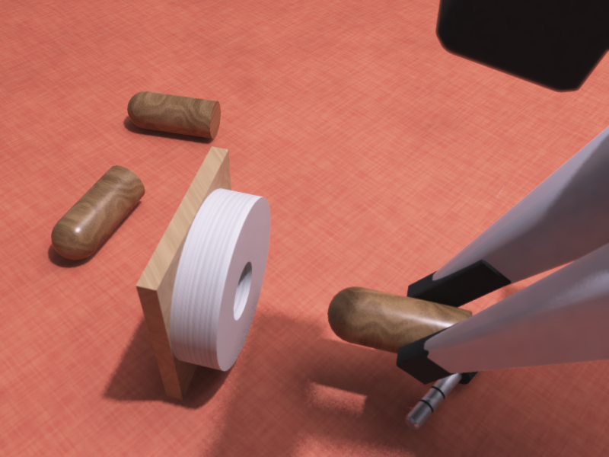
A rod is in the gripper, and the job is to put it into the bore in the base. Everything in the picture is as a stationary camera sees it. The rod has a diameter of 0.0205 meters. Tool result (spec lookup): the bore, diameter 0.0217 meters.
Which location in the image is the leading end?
(328, 308)
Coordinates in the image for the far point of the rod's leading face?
(329, 308)
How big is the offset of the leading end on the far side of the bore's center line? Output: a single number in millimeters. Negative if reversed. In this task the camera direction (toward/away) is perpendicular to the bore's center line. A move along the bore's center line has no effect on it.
4
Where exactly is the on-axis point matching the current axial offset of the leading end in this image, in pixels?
(327, 309)
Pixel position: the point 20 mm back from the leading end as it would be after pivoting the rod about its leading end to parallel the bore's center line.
(383, 320)
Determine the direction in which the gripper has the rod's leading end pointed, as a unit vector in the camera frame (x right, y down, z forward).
[-0.97, -0.20, 0.13]
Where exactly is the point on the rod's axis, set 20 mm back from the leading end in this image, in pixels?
(383, 320)
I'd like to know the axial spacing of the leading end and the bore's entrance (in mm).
31
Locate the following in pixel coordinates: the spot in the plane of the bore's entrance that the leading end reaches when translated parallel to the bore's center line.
(245, 290)
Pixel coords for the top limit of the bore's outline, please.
(249, 261)
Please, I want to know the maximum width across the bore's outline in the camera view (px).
60
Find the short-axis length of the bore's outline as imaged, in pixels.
12
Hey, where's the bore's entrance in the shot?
(243, 290)
